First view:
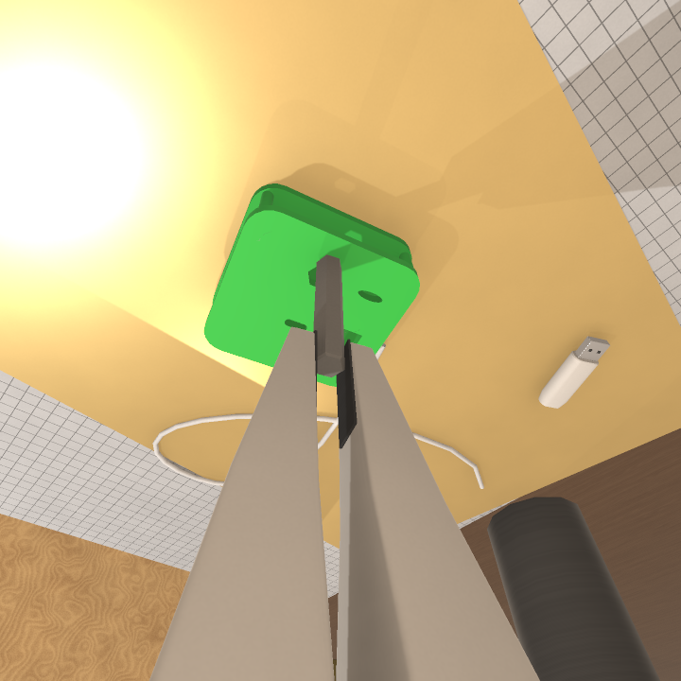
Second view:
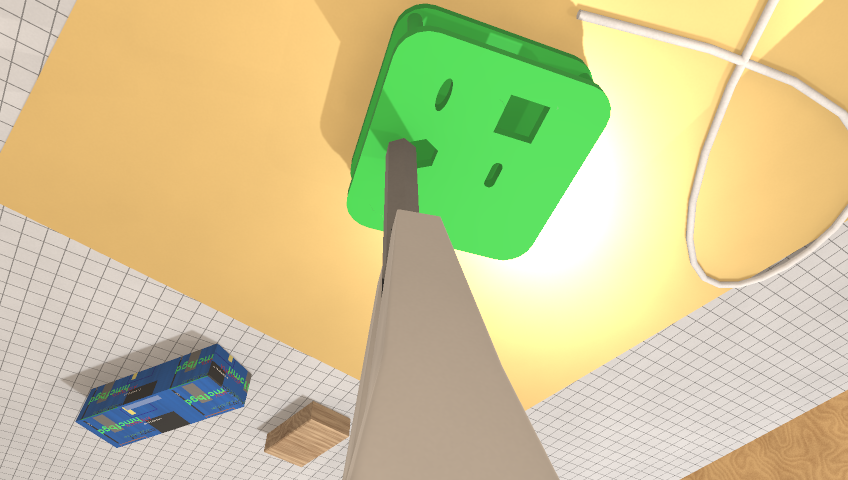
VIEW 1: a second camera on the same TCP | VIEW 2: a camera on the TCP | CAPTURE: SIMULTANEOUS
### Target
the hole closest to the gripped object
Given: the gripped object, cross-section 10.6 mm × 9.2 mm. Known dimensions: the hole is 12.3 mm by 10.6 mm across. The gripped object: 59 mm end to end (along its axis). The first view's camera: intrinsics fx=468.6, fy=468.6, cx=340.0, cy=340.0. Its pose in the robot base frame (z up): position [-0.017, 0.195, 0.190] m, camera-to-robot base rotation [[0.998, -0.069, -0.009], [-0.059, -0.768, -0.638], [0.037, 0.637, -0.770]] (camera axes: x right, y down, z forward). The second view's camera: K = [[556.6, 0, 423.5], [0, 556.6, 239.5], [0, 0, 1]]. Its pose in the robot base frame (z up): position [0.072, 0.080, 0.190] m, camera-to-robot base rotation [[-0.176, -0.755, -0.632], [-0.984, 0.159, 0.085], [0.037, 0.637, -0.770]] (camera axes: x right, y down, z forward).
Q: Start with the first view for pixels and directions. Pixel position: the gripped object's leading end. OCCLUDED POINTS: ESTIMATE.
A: (329, 265)
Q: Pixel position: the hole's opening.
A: (321, 277)
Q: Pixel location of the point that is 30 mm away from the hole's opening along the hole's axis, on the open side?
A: (322, 321)
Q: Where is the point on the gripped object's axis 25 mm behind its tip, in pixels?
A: (329, 301)
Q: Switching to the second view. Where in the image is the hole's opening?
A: (420, 154)
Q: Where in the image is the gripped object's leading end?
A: (400, 150)
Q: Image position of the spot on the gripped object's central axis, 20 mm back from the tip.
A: (401, 185)
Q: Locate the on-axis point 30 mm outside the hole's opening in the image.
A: (423, 206)
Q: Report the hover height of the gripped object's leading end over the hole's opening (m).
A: 0.0012
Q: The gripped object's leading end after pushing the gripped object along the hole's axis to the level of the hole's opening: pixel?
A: (400, 148)
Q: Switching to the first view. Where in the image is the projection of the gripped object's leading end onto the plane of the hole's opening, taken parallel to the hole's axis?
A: (329, 263)
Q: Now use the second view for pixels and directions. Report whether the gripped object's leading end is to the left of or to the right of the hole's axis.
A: left
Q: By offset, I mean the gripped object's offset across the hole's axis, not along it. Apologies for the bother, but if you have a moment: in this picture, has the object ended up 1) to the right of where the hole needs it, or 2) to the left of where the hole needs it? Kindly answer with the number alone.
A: 2
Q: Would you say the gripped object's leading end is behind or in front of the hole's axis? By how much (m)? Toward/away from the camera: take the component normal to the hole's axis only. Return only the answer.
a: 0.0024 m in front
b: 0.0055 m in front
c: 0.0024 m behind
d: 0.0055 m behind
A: a
